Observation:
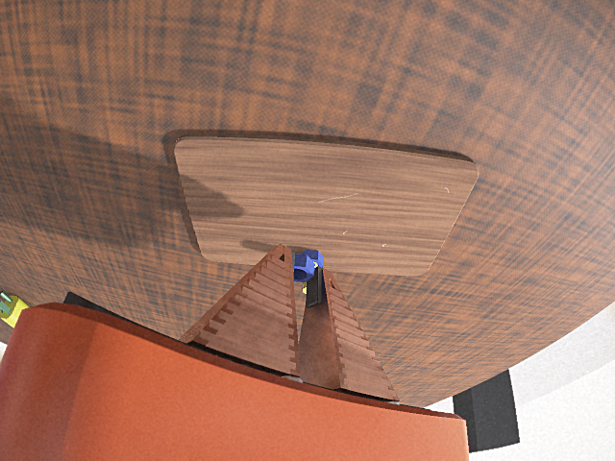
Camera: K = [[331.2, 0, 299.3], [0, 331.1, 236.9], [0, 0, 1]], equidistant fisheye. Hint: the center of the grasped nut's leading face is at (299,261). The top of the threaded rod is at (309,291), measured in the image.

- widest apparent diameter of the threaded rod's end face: 14 px
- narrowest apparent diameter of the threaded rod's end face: 7 px
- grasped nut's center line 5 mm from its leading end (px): (297,274)
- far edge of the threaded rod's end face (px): (309,294)
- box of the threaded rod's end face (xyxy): [302, 287, 316, 294]
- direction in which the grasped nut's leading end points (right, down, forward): [0.12, -0.77, 0.63]
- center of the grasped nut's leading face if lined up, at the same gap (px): (309,296)
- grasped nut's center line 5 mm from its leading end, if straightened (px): (298,273)
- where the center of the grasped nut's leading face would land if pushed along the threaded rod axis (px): (299,256)
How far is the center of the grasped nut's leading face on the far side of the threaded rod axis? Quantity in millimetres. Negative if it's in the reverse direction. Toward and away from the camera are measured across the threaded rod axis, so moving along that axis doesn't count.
-22.7
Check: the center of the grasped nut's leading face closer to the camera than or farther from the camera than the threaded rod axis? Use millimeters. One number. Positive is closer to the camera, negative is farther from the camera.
+22.7
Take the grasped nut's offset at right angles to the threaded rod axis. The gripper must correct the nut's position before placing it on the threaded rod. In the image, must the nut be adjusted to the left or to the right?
To the right
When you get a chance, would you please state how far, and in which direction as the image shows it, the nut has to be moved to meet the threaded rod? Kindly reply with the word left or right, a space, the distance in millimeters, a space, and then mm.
right 4.5 mm
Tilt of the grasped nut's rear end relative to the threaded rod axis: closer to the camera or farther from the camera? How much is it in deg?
farther, 2 degrees
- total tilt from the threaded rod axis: 3 degrees
